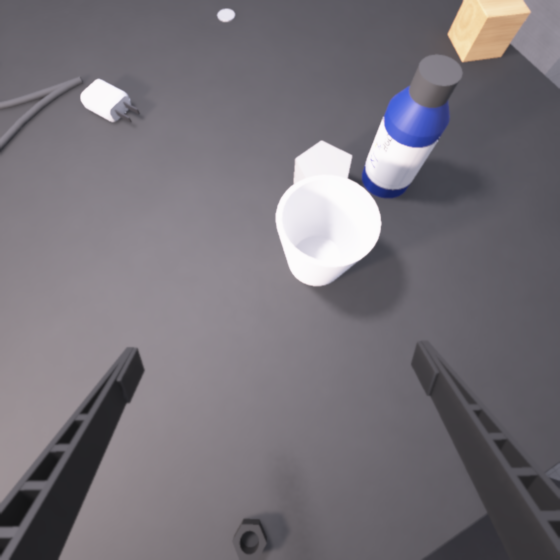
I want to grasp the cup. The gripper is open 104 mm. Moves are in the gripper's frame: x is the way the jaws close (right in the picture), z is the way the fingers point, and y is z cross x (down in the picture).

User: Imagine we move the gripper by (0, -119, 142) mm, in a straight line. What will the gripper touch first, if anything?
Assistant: Nothing

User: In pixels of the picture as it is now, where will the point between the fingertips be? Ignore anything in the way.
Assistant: (272, 26)

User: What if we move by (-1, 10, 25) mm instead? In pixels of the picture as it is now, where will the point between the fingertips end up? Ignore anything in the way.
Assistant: (275, 333)

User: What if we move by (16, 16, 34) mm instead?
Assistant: (308, 328)
